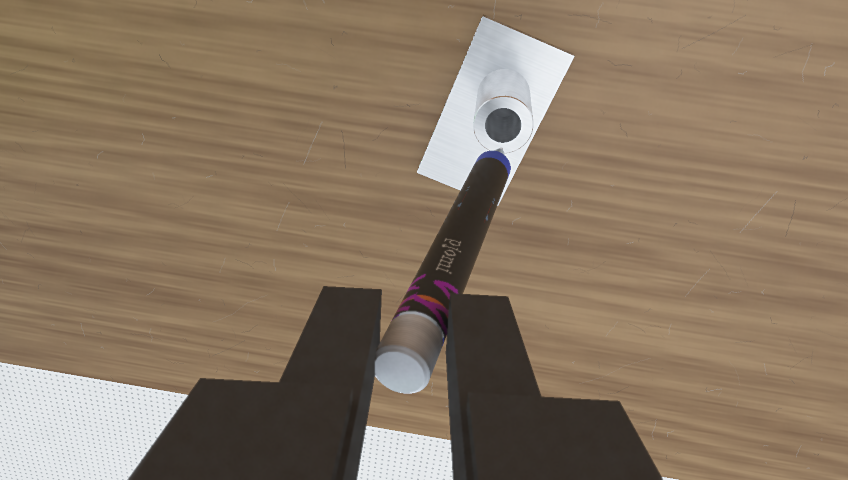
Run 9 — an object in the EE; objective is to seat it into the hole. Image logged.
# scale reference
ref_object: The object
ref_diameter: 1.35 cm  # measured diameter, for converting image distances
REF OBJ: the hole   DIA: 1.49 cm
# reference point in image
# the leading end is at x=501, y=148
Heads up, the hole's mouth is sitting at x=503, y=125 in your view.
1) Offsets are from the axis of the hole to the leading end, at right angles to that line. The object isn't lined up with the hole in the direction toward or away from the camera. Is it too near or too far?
Too far
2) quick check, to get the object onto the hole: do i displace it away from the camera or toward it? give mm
toward the camera, 6.0 mm
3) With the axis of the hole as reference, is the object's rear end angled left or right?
Left
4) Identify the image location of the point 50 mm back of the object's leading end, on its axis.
x=476, y=202
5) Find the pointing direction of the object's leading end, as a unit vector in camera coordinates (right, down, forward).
[0.26, -0.48, 0.84]
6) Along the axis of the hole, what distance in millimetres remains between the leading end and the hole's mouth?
11.0 mm
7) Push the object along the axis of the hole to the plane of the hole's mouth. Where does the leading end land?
x=501, y=139
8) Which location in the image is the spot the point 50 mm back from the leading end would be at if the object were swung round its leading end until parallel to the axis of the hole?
x=500, y=203
